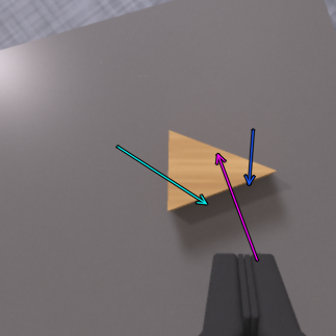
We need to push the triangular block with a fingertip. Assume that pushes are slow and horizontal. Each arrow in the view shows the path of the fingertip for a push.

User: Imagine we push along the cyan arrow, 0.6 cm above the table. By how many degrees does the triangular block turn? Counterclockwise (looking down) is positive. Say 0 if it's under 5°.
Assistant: 32
